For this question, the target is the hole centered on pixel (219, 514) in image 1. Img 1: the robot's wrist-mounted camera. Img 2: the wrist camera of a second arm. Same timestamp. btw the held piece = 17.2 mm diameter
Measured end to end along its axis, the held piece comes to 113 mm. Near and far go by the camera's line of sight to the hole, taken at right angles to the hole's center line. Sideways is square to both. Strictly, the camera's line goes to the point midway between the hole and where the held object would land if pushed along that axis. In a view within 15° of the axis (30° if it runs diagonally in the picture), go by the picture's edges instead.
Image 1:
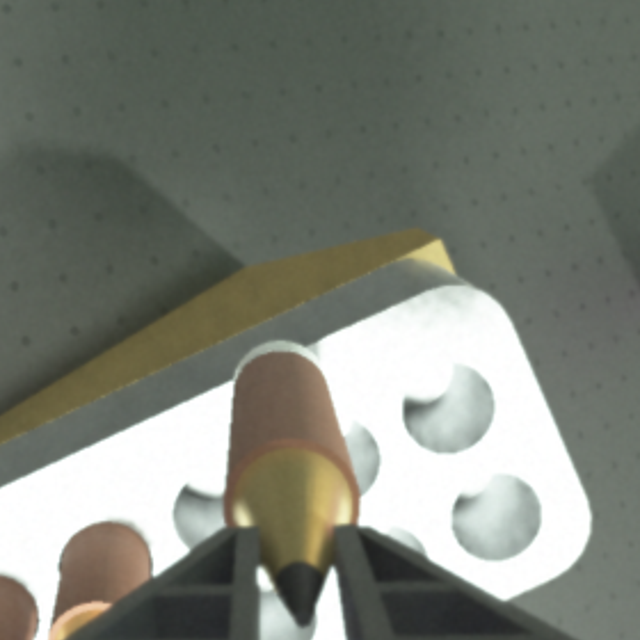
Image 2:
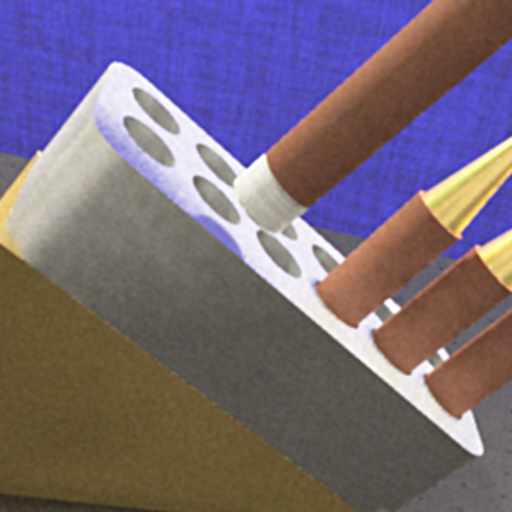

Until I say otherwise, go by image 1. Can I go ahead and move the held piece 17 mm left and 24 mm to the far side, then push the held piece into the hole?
Not yet. Swing the held piece's tail end 4° right and 3° to the far side, pivoting on its leading end. Then make that move, and slide it straight in.
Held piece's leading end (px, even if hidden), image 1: x=279, y=386
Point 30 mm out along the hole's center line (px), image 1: x=228, y=571
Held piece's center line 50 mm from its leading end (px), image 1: x=286, y=455
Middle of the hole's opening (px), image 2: x=279, y=254
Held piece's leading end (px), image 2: x=255, y=209
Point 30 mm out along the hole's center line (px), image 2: x=358, y=178
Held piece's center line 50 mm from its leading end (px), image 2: x=419, y=66
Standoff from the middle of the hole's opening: 12 mm
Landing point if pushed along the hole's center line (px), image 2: x=224, y=240
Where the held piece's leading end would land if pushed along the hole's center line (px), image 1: x=274, y=372
